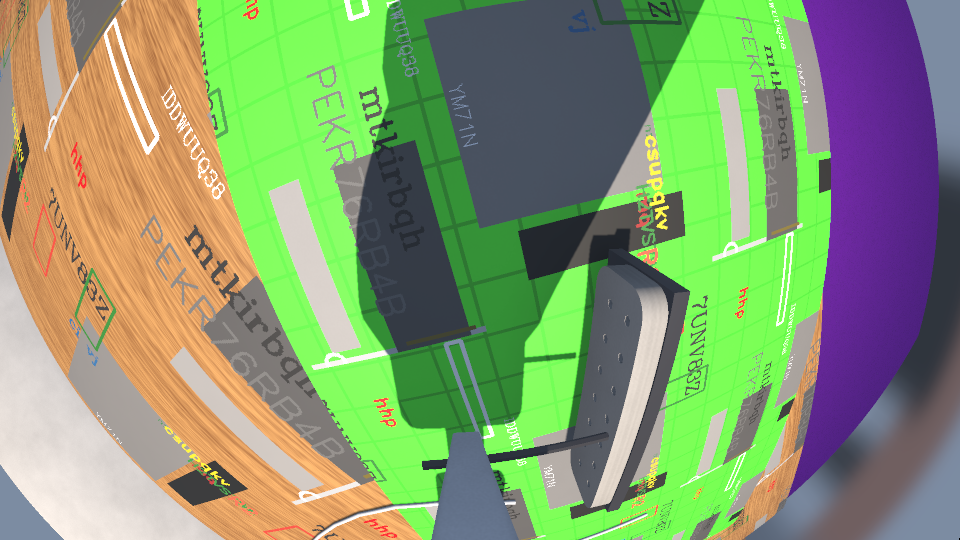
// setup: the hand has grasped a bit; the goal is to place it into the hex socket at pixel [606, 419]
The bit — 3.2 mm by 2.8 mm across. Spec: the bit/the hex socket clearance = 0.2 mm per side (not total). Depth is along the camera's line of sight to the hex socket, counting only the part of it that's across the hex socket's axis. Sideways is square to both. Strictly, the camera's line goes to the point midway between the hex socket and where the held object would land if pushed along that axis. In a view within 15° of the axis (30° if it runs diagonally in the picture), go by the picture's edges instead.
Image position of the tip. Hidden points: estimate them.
(607,435)
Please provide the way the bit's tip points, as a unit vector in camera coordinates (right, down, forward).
[0.99, -0.07, 0.12]
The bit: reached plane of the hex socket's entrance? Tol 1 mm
no
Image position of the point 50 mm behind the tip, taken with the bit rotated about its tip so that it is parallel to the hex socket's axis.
(462,454)
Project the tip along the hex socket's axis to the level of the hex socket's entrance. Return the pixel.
(615,434)
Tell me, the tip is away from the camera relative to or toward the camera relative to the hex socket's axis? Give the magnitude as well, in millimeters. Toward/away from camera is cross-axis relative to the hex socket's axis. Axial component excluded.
toward, 5.7 mm
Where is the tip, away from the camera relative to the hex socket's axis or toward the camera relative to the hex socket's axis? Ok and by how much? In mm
toward, 5.7 mm
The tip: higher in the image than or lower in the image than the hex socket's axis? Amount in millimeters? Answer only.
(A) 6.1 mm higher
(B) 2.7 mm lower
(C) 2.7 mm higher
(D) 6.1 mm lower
D
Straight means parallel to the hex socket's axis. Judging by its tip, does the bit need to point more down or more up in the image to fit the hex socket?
down
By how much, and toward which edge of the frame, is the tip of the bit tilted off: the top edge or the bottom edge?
3° toward the top edge
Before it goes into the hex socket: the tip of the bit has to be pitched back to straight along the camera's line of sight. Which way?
Toward the lens
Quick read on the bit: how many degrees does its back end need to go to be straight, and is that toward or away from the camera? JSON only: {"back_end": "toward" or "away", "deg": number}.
{"back_end": "away", "deg": 2}
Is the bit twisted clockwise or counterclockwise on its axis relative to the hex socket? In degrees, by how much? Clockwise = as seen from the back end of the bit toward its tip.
Hard to tell from this view: somewhere between 23° clockwise and 30° counterclockwise. I'd look again from closer, or from another side.
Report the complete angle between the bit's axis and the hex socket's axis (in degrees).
4°
